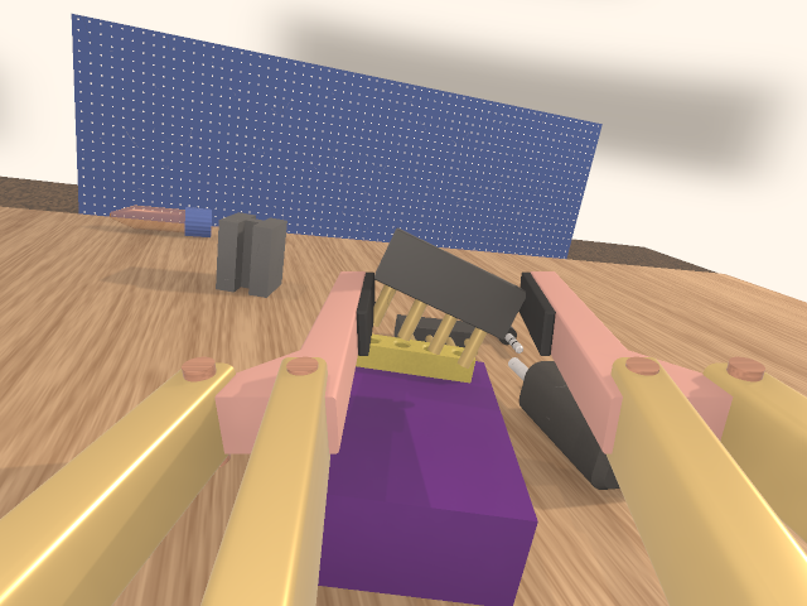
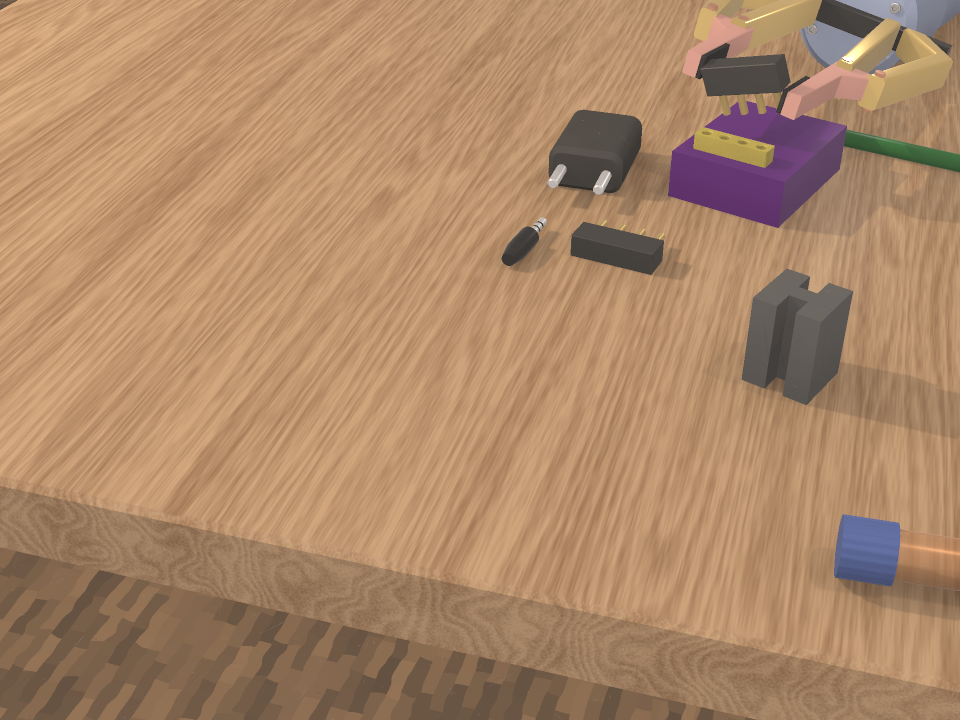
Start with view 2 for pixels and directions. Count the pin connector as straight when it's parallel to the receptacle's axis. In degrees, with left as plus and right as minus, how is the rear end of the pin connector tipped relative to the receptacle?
+19°
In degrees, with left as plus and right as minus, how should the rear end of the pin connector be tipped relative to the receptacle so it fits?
-19°
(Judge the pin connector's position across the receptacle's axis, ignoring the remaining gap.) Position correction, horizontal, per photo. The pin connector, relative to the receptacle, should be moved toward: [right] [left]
Left
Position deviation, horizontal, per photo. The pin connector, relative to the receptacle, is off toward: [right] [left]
Right
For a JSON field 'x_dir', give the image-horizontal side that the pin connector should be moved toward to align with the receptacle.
left
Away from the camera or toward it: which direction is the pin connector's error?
Away from the camera.
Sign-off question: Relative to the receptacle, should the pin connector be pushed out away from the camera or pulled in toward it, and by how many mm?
In toward the camera, 13.2 mm
